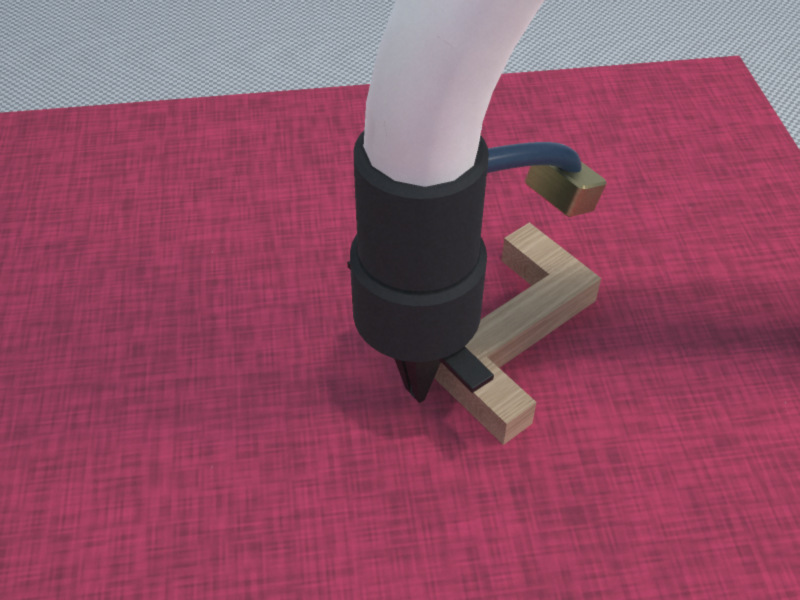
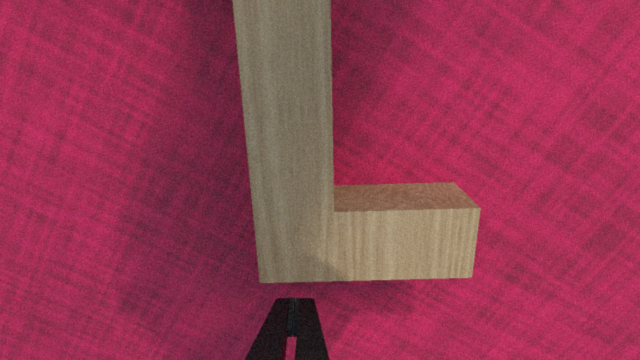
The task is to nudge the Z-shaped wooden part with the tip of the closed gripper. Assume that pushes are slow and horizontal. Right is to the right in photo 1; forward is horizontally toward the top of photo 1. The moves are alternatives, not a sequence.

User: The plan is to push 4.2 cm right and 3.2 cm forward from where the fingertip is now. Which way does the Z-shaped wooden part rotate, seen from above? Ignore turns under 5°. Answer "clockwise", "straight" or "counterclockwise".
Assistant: straight

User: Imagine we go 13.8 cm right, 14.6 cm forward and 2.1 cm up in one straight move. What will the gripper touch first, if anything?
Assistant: The Z-shaped wooden part

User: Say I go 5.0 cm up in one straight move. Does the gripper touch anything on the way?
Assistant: No
